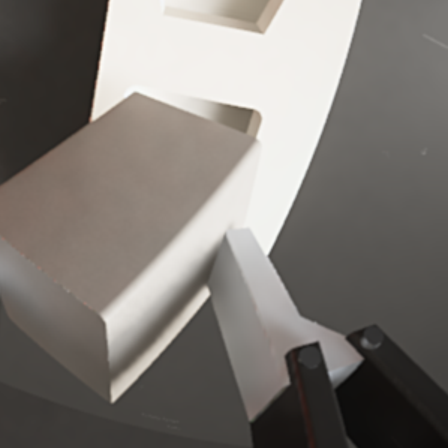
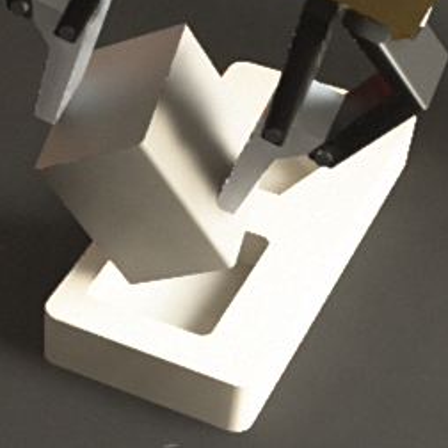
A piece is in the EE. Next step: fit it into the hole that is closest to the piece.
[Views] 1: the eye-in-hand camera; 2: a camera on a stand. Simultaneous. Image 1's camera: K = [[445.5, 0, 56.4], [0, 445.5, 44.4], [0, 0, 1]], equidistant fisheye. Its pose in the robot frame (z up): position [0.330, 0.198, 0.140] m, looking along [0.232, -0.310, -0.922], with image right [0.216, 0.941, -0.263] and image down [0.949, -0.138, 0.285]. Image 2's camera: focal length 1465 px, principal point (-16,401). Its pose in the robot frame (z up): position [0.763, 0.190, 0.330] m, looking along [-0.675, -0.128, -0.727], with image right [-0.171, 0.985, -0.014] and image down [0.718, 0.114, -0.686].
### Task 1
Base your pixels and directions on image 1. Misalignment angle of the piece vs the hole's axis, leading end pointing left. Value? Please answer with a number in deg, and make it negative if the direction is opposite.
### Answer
-32
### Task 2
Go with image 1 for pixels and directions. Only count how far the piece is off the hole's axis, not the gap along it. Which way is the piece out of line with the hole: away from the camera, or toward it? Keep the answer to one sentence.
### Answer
It is out of line toward the camera.
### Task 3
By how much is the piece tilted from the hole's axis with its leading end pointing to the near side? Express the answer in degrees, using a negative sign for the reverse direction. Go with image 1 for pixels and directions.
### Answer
10
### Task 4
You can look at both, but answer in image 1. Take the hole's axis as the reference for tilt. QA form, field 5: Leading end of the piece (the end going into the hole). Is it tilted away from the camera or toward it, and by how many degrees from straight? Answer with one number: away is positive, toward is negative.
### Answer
-10°
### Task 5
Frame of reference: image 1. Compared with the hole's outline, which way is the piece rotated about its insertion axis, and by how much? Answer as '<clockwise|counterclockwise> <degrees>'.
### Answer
counterclockwise 7
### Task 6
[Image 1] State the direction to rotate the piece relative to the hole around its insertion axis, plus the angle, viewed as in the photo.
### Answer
clockwise, 7°
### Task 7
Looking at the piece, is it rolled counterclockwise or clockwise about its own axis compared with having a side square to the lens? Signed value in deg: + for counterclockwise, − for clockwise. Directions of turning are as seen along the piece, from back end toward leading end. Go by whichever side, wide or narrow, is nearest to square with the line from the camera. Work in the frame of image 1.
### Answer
26
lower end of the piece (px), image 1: (187,183)
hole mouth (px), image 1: (177,173)
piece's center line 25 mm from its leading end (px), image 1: (130,241)
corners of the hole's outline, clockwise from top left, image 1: (126,83), (265,110), (216,245), (98,221)
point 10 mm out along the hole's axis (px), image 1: (176,191)
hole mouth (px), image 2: (180,266)
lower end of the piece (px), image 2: (198,217)
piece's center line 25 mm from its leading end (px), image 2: (159,163)
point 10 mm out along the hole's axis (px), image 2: (183,242)
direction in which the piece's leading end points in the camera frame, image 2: [0.56, 0.58, 0.59]
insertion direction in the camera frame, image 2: [0.01, 0.69, 0.73]
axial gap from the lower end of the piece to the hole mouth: 15.6 mm
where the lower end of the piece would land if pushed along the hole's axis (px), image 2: (194,255)
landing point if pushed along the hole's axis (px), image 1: (187,155)
